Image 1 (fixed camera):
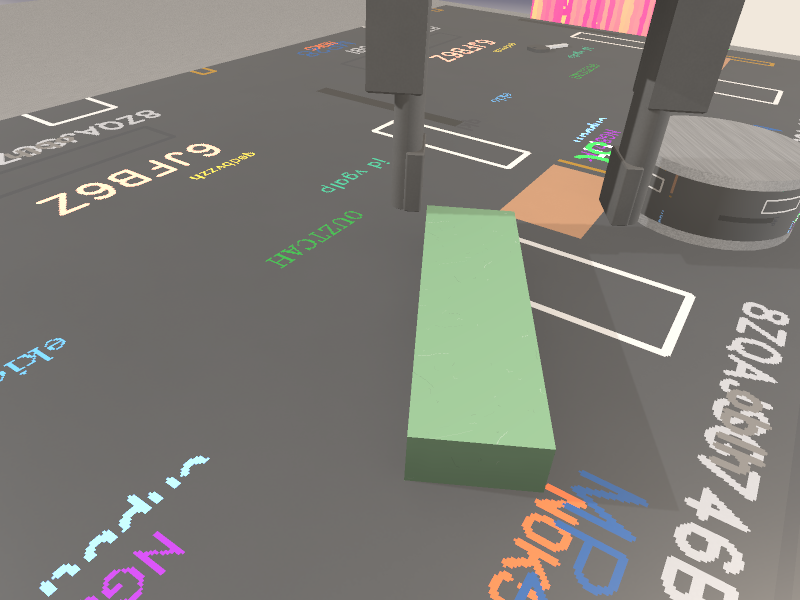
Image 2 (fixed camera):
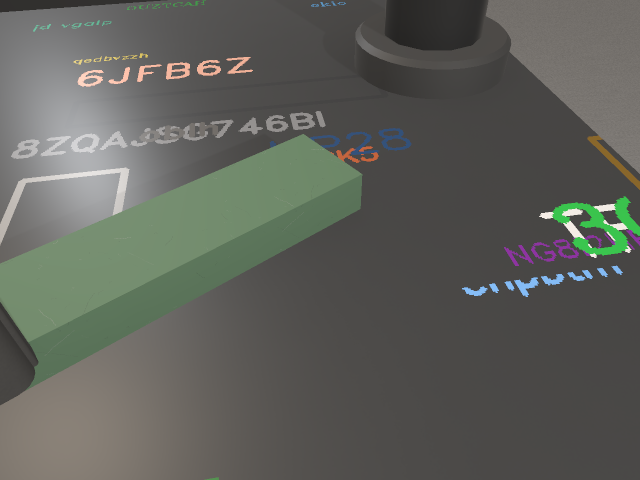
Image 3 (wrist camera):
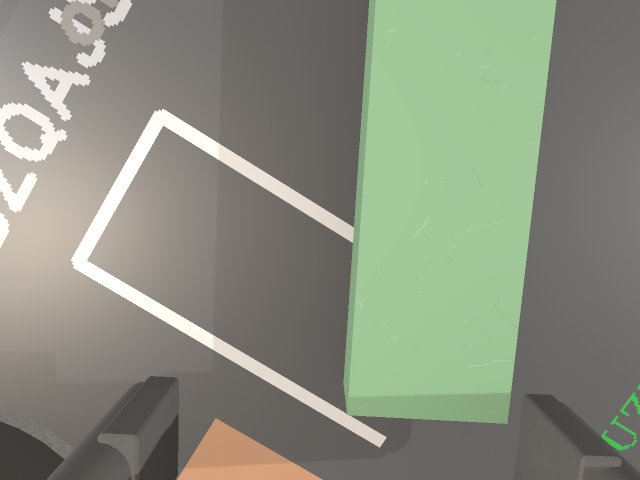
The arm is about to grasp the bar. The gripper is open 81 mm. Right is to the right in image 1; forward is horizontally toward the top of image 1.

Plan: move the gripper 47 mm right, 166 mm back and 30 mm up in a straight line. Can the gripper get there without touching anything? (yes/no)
yes
